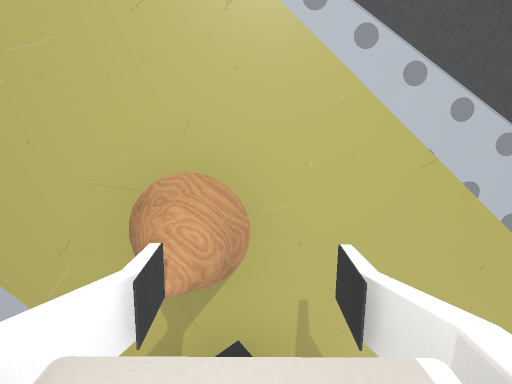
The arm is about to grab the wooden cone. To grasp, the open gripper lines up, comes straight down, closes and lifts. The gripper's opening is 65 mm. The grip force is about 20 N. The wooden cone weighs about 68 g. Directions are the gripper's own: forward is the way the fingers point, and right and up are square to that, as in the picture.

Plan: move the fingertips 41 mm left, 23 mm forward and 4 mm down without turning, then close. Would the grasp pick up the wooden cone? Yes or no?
Yes

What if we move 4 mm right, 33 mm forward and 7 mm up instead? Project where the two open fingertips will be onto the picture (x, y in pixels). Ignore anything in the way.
(188, 226) and (330, 227)

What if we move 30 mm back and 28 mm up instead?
(135, 218) and (365, 220)
